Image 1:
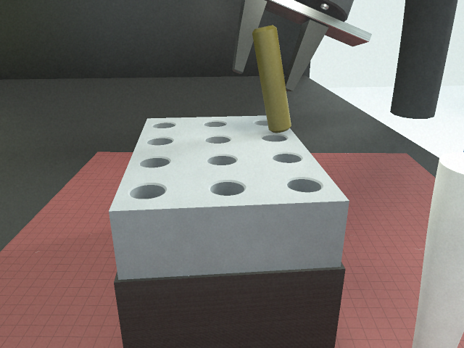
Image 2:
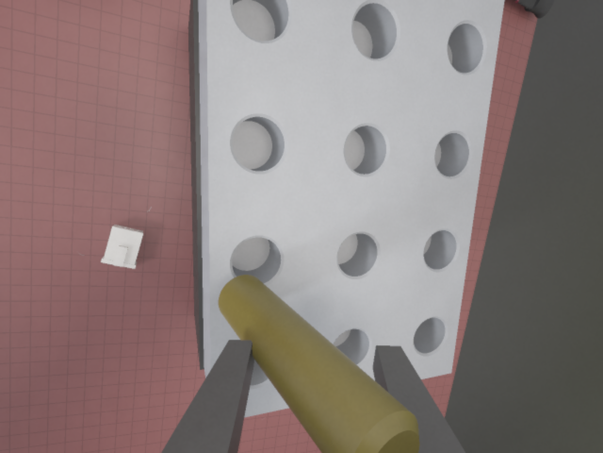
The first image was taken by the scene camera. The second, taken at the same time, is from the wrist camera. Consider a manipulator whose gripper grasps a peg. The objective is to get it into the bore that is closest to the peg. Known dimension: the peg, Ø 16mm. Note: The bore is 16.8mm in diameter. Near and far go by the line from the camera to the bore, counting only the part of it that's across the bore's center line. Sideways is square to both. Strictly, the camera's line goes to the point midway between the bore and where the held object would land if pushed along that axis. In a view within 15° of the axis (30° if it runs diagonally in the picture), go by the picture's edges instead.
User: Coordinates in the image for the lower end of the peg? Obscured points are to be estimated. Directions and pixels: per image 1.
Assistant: [280, 130]

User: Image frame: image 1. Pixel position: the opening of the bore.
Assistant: [274, 137]

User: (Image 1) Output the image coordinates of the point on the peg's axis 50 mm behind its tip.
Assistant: [268, 57]

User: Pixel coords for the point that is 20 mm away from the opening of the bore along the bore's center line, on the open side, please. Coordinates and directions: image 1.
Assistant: [275, 108]

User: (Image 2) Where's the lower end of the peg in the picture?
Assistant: [240, 295]

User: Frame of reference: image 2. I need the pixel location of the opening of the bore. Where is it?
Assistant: [257, 262]

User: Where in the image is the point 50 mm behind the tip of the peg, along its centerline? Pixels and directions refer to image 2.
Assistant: [326, 390]

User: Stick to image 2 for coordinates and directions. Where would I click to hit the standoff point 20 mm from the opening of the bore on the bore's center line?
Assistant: [273, 283]

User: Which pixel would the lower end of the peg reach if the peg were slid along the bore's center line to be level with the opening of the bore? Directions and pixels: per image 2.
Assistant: [239, 293]

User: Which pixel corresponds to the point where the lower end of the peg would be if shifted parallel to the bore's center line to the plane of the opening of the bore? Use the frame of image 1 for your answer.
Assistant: [280, 132]

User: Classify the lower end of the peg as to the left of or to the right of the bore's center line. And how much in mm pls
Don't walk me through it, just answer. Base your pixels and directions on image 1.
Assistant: Right, 3.8 mm

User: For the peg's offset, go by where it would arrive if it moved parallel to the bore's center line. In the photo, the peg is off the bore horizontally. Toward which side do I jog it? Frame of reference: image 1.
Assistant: The left side

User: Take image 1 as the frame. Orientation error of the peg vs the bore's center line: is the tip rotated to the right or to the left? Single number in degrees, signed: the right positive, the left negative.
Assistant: 11

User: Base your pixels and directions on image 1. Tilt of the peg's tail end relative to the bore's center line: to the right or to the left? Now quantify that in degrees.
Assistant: Left, 11 degrees

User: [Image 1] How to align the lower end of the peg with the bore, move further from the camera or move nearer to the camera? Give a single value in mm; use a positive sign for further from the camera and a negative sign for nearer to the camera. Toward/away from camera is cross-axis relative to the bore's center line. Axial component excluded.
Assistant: -11.5

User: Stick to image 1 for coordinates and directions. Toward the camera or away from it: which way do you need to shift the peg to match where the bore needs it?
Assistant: Toward

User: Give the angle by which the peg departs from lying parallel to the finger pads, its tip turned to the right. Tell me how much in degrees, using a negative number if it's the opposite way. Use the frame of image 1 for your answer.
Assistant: 32

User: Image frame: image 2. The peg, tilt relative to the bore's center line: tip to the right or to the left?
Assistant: Left

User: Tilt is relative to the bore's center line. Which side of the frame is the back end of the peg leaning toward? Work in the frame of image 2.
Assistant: Right
